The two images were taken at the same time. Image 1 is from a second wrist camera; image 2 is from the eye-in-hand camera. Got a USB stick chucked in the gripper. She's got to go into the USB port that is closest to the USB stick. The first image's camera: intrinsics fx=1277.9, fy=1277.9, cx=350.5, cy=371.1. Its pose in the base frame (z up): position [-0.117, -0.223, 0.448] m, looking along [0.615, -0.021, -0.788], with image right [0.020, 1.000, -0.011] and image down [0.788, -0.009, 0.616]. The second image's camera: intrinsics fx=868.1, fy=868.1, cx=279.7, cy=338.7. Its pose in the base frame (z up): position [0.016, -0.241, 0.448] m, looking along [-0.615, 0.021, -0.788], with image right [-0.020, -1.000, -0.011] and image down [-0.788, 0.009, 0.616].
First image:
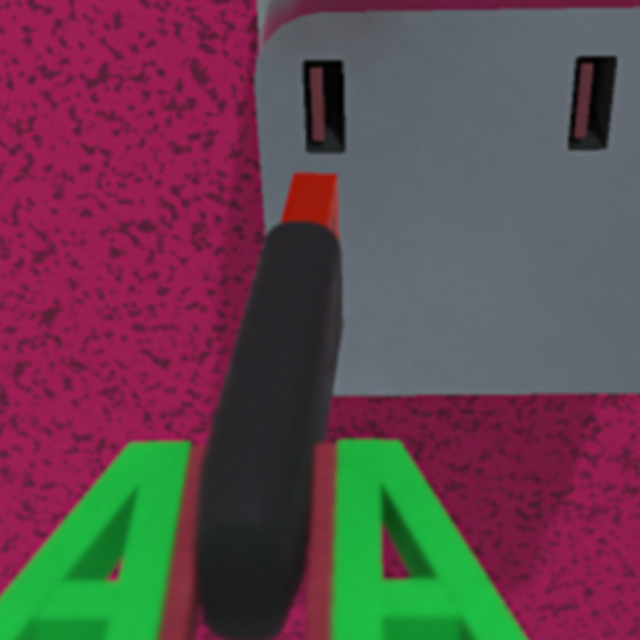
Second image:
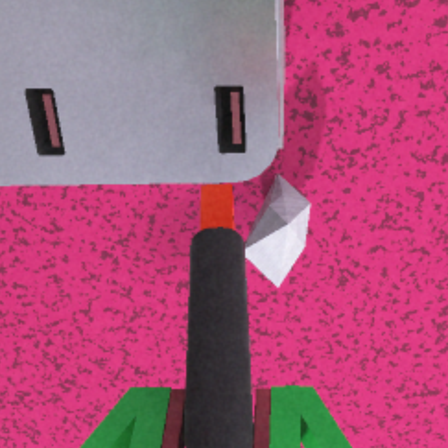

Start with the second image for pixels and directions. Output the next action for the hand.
Tilt the USB stick's rear end 4° to the left and 3° toward the viewer, pivoting on its tip. Shift the USB stick 1.9 mm toward the viewer. Then push it straight in.
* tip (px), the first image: (317, 225)
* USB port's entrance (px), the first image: (324, 107)
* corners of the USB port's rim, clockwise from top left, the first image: (301, 60), (343, 59), (346, 153), (306, 154)
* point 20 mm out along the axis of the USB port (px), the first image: (319, 190)
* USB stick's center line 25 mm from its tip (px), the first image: (288, 361)
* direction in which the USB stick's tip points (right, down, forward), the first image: [0.08, -0.56, 0.82]
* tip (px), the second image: (219, 218)
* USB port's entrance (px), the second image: (230, 120)
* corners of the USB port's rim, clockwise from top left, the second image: (213, 85), (243, 85), (246, 153), (218, 153)
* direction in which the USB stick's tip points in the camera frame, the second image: [-0.06, -0.67, 0.74]
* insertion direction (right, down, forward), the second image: [0.01, -0.62, 0.79]
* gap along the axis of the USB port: 30.4 mm
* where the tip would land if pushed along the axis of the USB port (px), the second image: (230, 130)
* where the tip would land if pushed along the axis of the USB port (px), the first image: (325, 93)
